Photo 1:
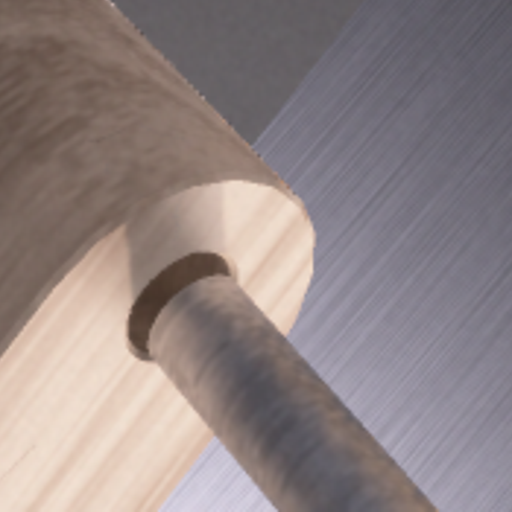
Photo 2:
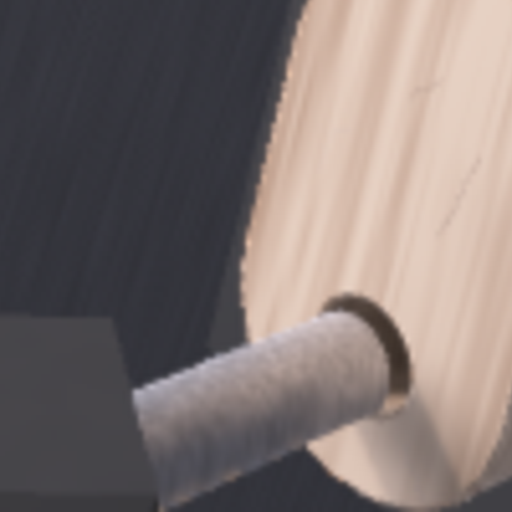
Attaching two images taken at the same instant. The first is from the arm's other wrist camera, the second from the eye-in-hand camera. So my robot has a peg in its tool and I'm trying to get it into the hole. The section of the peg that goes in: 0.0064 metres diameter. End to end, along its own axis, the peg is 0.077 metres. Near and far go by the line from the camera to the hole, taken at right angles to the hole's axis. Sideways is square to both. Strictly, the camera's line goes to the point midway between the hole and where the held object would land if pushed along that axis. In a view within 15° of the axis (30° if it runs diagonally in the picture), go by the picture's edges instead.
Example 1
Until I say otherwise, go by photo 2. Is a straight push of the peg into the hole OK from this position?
Yes. It's lined up and straight, so push it straight in.
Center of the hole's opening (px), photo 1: (182, 306)
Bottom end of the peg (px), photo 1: (195, 321)
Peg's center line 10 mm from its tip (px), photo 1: (286, 427)
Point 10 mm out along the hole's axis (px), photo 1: (272, 410)
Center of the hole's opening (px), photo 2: (363, 356)
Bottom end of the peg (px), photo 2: (349, 363)
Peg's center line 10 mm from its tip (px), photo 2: (251, 405)
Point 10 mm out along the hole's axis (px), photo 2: (266, 398)
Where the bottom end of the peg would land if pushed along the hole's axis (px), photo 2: (363, 356)
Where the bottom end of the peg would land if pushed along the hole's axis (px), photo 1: (182, 305)
